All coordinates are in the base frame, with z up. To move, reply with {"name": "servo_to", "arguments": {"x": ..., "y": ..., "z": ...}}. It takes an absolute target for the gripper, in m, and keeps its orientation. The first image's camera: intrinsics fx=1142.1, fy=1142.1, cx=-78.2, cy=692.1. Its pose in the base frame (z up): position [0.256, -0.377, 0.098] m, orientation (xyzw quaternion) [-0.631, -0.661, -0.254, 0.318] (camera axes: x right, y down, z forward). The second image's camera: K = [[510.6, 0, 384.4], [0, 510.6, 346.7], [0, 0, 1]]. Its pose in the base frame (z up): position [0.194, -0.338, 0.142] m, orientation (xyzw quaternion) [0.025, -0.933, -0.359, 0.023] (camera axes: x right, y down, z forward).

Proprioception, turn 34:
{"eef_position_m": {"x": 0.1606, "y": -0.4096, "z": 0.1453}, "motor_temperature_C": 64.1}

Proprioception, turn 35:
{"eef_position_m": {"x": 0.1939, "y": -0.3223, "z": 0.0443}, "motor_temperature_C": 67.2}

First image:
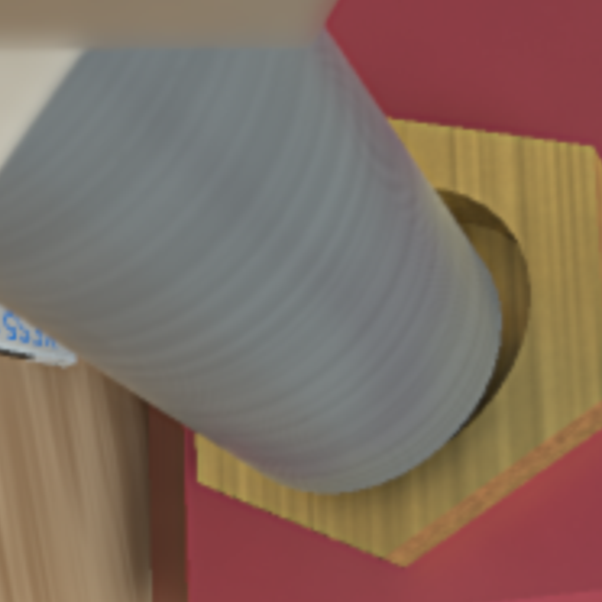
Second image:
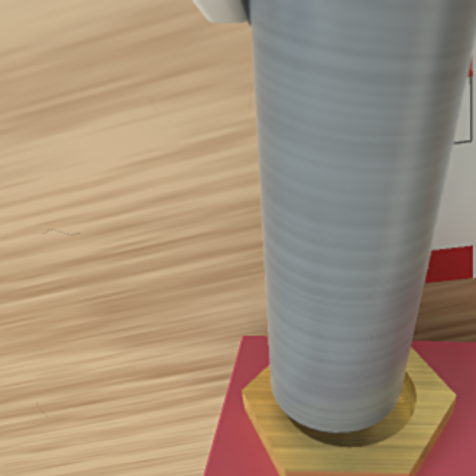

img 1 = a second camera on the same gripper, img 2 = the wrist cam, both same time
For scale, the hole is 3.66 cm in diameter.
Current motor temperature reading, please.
67.2 C
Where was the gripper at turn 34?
{"x": 0.1606, "y": -0.4096, "z": 0.1453}
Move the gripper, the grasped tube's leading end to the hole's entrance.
{"name": "servo_to", "arguments": {"x": 0.1903, "y": -0.3192, "z": 0.0464}}
